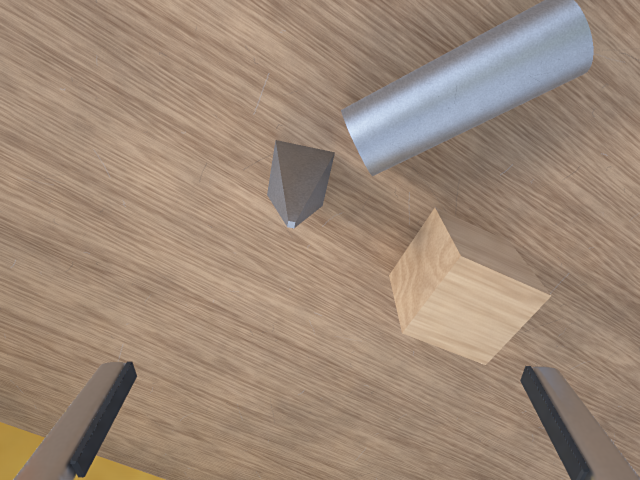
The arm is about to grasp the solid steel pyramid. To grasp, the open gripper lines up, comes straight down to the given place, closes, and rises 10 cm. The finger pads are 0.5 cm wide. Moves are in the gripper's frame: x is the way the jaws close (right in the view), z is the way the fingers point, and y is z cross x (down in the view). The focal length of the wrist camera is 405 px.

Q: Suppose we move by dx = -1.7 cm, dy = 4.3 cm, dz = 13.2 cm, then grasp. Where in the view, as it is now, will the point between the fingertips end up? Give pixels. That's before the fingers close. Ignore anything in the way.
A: [298, 245]

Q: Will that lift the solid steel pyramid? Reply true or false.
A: false

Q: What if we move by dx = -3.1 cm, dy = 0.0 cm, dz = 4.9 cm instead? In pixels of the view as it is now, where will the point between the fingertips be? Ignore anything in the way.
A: [236, 259]
